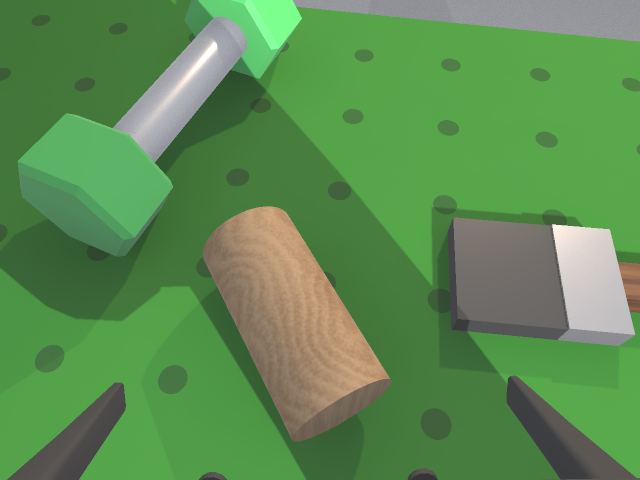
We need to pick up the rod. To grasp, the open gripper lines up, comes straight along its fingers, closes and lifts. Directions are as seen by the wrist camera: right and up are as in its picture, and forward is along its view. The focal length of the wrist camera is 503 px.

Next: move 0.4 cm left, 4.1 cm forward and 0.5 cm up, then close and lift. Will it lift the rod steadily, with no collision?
No

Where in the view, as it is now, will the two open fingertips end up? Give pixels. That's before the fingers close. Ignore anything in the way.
(161, 345) and (452, 340)

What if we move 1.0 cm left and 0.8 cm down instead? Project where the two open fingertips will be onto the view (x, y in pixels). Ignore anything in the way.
(88, 426) and (470, 419)

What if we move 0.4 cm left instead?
(109, 395) and (491, 388)
